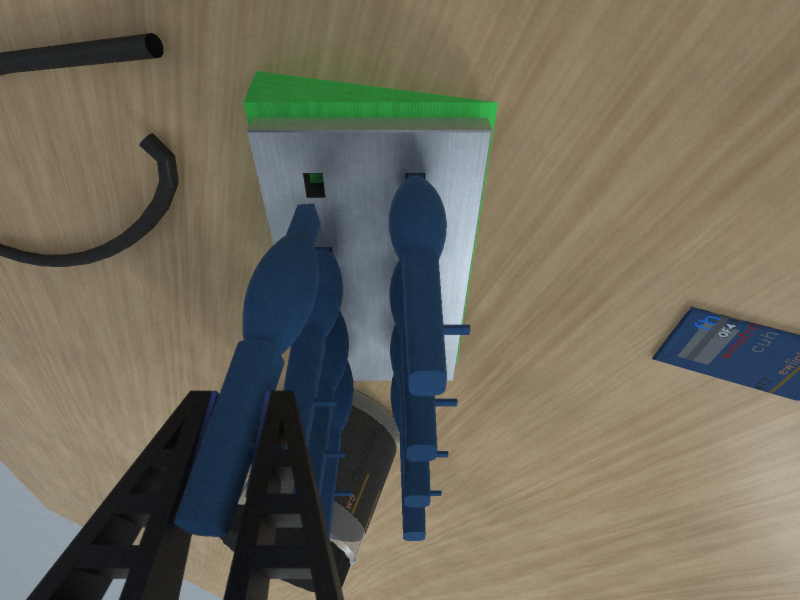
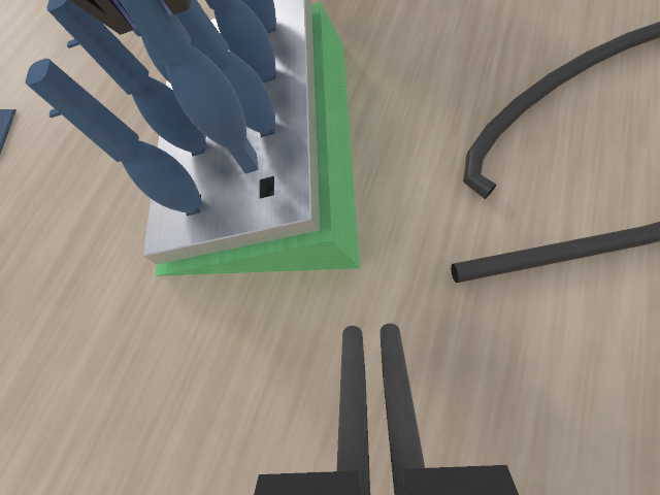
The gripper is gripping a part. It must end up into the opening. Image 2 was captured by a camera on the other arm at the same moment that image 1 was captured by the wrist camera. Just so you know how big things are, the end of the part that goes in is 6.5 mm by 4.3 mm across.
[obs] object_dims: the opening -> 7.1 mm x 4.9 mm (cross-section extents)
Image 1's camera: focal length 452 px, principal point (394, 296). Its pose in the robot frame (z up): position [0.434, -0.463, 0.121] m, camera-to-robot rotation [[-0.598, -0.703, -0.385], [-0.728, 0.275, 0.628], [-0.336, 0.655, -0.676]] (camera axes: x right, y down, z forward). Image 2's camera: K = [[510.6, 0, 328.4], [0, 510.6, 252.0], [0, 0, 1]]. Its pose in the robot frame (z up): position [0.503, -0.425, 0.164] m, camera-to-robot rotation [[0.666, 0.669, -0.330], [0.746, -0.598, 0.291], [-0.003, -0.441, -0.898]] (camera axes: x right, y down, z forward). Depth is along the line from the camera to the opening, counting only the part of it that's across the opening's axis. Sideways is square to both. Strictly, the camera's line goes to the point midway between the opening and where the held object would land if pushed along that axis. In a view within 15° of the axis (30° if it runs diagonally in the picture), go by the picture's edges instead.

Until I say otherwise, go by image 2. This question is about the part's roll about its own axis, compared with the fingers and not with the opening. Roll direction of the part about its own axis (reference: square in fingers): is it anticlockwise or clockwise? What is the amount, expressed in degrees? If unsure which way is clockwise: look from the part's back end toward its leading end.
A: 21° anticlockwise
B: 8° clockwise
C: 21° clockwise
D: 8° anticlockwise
D

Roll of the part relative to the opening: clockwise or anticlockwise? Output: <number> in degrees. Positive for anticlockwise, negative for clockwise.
+8

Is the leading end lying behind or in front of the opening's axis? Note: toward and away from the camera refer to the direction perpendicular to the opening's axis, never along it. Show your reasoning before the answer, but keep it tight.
Image 2: leading end at (251, 164), opening at (266, 187)
Image 1: leading end at (309, 214), opening at (314, 185)
Let g be the gap along the axis, d the offset away from image 2's camera, and s the offset to the right in image 2
s ≈ 1.0 mm
In image 2 it looks 8.3 mm out along the axis: 0.66 g + 0.75 d = 8.3
In image 1 it looks 0.5 mm across the axis (right is positive): 0.79 d - 0.61 s = 0.5
Solving: g = 11.0 mm, d = 1.4 mm
Answer: Behind

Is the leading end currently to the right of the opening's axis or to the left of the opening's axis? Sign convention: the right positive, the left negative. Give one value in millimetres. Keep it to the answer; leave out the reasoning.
+1.0
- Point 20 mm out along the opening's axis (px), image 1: (303, 229)
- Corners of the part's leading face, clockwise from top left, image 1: (297, 203), (314, 202), (320, 223), (304, 224)
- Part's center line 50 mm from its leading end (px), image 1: (251, 381)
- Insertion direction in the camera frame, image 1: [0.00, -0.70, 0.72]
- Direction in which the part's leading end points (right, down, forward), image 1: [0.08, -0.72, 0.69]
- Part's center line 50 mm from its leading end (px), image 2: (161, 28)
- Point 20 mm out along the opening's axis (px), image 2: (236, 151)
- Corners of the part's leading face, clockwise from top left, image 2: (244, 158), (257, 153), (258, 170), (245, 174)
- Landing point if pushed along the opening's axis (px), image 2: (267, 182)
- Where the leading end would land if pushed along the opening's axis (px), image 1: (314, 191)
